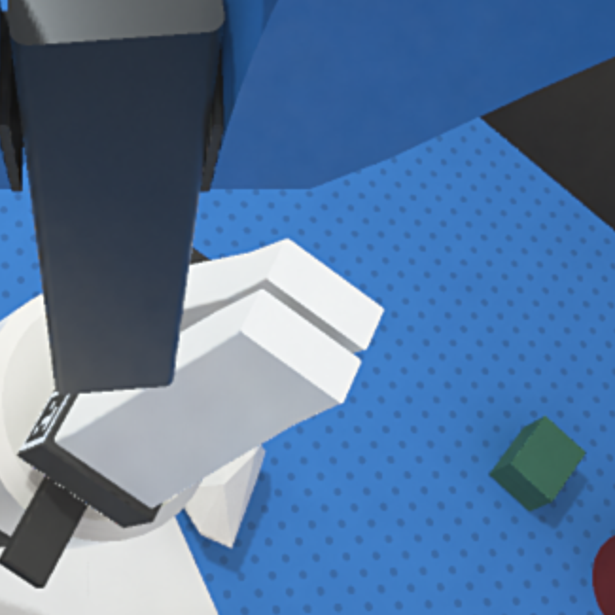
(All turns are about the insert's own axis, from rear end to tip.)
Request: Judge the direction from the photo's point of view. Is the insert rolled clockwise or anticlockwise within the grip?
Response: Anticlockwise
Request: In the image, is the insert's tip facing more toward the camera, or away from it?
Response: Away
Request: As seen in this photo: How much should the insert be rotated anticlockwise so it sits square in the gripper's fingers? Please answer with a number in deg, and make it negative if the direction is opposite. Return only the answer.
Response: -5
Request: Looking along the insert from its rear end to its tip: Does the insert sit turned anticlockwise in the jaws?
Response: Yes
